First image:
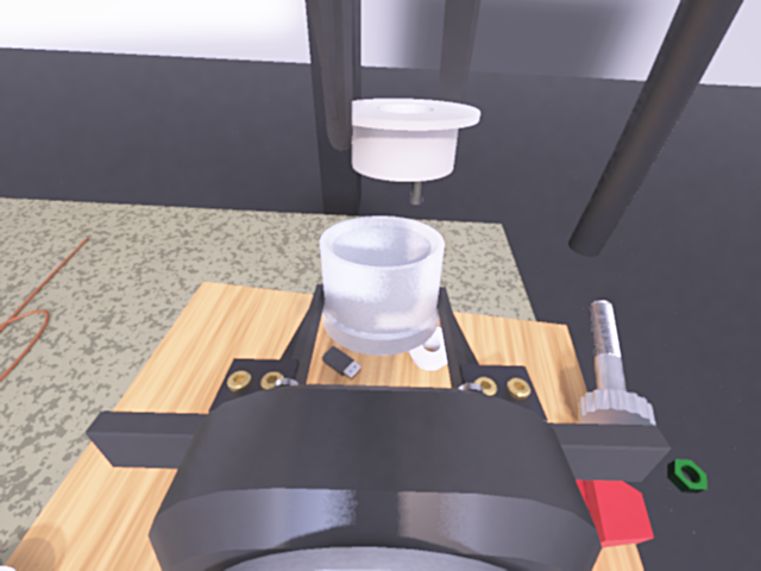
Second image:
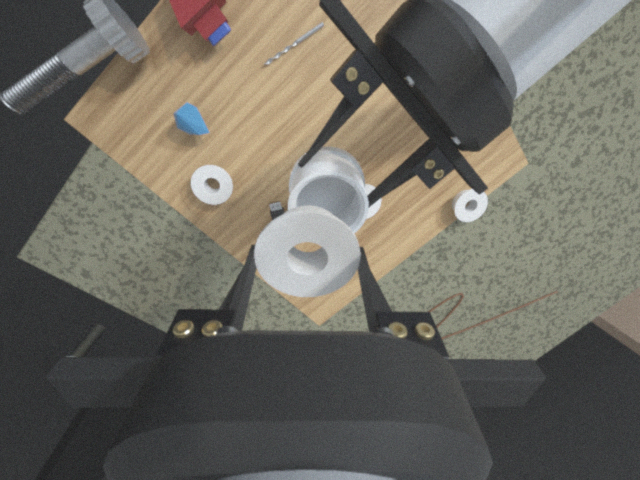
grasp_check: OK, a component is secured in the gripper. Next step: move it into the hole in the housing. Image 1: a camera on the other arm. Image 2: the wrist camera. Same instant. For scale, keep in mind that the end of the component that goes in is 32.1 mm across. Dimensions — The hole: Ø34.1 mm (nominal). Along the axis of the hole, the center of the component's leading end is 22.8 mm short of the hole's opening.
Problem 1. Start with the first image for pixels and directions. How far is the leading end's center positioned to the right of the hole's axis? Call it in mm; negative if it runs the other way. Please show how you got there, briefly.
Leading end at (402, 165), hole at (382, 239)
Gap along the axis ≈ 22.8 mm
Pushed straight in, it lands at (399, 230)
Its miss has a component of 17.0 px to the right
Scale that way ≈ 2.87 px/mm
Offset = 17.0 / 2.87 = 5.9 mm
Final answer: 5.9
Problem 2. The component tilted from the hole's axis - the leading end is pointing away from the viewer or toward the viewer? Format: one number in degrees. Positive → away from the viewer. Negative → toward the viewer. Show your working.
Leading end at (402, 165)
10 mm back along its center line: (404, 131)
If it were straight, that would be at (404, 131)
The difference has a component of 0.2 px toward the viewer
At about 0.55 px/mm, that's 0.2 / 0.55 = 0.4 mm
Its rear end leans asin(0.4 / 10) = 2° that way, so its leading end points away from the viewer
Final answer: 2
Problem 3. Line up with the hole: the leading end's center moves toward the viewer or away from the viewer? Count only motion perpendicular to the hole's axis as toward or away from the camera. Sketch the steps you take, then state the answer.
The first image: leading end at (402, 165), hole at (382, 239)
The second image: leading end at (308, 236), hole at (328, 209)
Let g be the gap along the axis, d the offset away from the first image's camera, and s the offset to the right in the first image
s ≈ 5.9 mm
In the first image it looks 23.9 mm out along the axis: 0.91 g + 0.42 d - 0.01 s = 23.9
In the second image it looks -9.8 mm across the axis (right is positive): -0.75 d - 0.67 s = -9.8
Solving: g = 22.7 mm, d = 7.8 mm
Final answer: Toward
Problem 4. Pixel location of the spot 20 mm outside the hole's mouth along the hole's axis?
(383, 180)
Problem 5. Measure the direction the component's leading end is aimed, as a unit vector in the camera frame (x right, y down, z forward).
[-0.02, 0.83, 0.56]
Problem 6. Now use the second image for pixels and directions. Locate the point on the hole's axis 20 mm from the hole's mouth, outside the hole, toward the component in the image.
(329, 231)
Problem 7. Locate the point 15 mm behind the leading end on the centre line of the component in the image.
(307, 256)
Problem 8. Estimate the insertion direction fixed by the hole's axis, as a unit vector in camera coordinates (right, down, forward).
[0.00, -0.58, 0.82]
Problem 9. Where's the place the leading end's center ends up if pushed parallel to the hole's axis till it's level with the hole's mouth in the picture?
(309, 211)
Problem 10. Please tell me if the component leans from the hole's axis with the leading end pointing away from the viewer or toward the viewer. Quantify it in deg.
Away, 1°
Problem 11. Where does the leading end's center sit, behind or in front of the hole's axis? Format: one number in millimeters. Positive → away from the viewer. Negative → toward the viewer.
1.4
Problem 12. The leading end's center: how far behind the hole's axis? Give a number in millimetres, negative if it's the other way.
1.4
